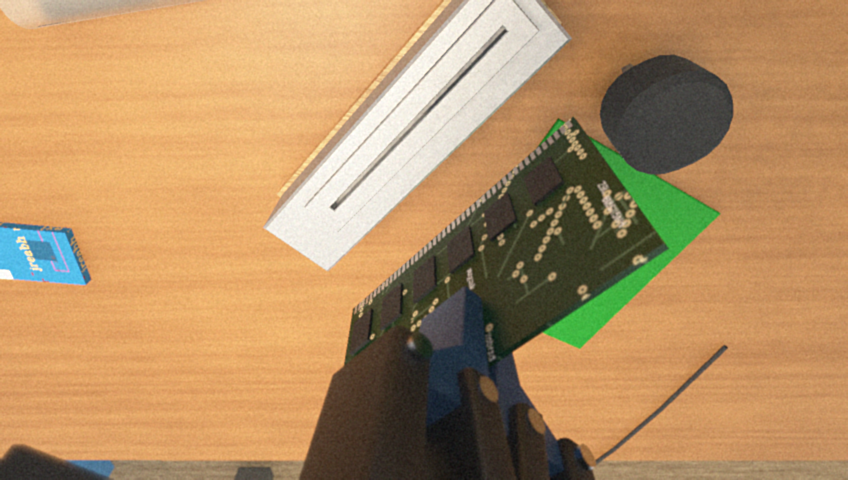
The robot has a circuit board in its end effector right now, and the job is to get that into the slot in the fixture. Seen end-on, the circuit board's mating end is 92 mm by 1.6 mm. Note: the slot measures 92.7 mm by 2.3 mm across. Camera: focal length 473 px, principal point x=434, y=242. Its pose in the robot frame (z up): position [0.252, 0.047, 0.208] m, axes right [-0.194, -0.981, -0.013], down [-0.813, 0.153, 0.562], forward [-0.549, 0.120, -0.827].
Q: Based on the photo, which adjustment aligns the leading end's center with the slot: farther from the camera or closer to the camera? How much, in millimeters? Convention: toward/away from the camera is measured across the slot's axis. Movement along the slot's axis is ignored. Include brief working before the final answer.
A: Leading end at x=450, y=226, slot at x=408, y=129
Gap along the axis ≈ 44.4 mm
Pushed straight in, it lands at x=448, y=163
Its miss has a component of 31.7 px farther from the camera
Scale that way ≈ 2.55 px/mm
Offset = 31.7 / 2.55 = 12.4 mm
Final answer: 12.4 mm closer

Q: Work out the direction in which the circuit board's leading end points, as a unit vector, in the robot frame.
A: [0.04, 0.03, -1.00]

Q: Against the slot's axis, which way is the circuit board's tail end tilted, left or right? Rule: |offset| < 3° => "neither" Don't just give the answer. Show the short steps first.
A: Leading end at x=450, y=226
20 mm back along its center line: x=454, y=268
If it were straight, that would be at x=451, y=266
The difference has a component of 3.2 px right
At about 3.78 px/mm, that's 3.2 / 3.78 = 0.8 mm
Its tail end leans asin(0.8 / 20) = 2° that way, so its leading end points left
Final answer: neither

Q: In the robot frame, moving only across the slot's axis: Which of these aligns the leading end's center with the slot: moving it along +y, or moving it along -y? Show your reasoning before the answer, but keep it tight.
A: Move right ≈ -15.3 mm, along [-0.25, -0.97, 0.00]
Move farther from the camera ≈ -12.4 mm, along [-0.97, 0.25, 0.00]
y: -15.3 × -0.97 + -12.4 × 0.25 = 11.7 mm
Final answer: +y

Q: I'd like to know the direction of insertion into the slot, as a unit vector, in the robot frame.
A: [0.00, 0.00, -1.00]

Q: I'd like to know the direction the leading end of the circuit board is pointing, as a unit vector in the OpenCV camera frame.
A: [-0.03, -0.59, 0.81]

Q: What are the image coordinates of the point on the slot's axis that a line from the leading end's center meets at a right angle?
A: x=399, y=186

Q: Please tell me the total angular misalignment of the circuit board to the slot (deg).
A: 3

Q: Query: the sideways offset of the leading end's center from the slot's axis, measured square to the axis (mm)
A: 19.7
